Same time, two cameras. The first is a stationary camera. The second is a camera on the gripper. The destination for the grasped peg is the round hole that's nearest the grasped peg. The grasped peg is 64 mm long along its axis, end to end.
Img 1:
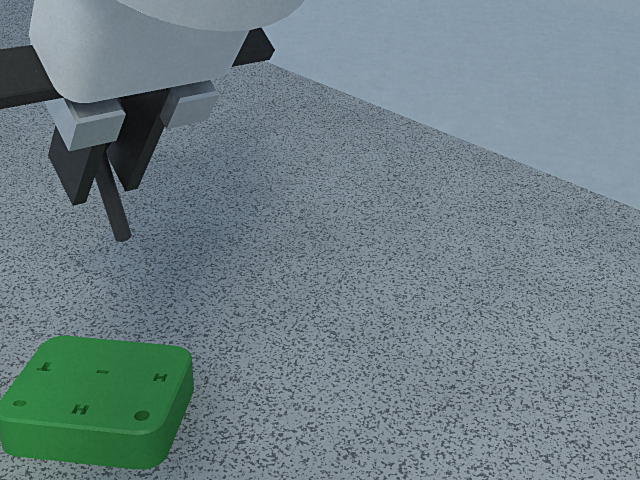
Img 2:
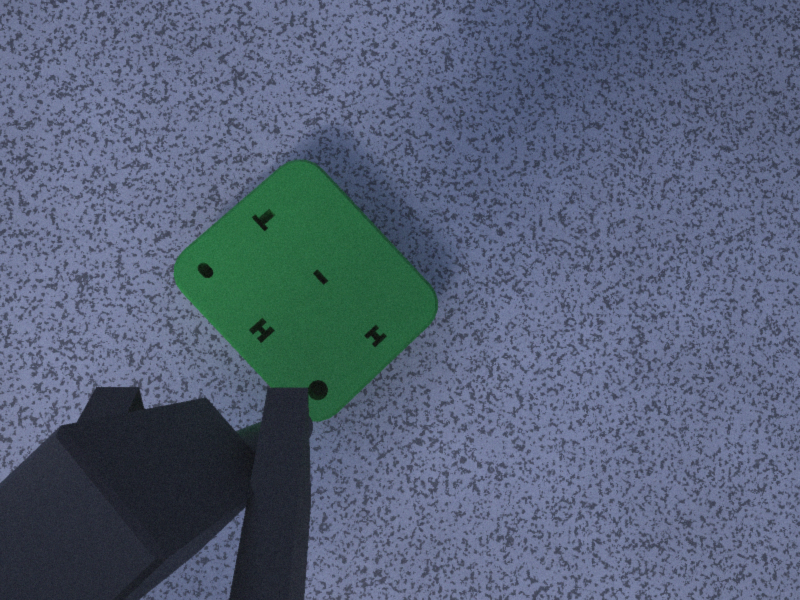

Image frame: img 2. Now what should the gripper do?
Swing the grasped peg's tail end 11° right, pivoting on its tip. Then push it straight in.
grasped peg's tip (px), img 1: (123, 237)
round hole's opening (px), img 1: (142, 415)
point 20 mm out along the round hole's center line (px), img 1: (138, 378)
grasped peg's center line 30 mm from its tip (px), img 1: (101, 169)
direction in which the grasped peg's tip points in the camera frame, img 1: [0.12, 0.82, 0.55]
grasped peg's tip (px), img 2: (296, 426)
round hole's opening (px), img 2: (317, 390)
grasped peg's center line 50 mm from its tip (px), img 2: (153, 498)
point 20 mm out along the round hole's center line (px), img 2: (314, 395)
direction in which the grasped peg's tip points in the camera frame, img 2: [0.09, 0.09, 0.99]
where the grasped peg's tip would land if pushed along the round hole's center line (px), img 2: (317, 389)
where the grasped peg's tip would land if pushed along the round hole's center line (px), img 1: (141, 415)
